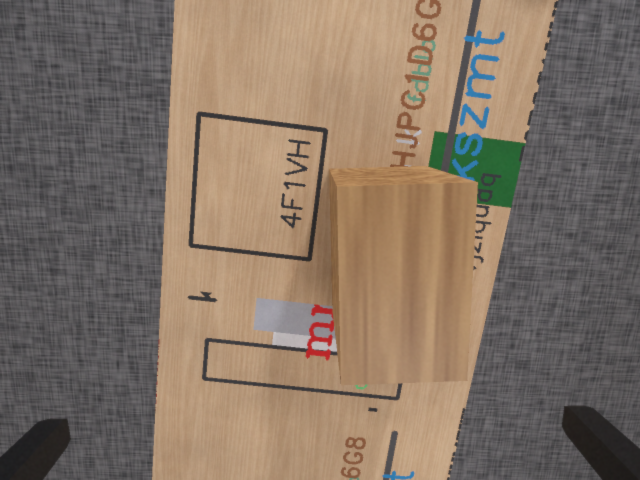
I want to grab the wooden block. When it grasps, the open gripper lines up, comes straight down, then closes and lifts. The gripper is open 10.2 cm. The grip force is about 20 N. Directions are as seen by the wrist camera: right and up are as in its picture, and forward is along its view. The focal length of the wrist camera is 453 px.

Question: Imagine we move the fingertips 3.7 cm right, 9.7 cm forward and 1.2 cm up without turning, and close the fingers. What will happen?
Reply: The fingers miss it, and close on air.

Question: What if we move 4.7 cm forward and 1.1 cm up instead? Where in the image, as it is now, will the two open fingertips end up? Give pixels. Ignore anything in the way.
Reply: [153, 330] and [481, 323]

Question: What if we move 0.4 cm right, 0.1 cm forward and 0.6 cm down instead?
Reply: [88, 457] and [577, 444]
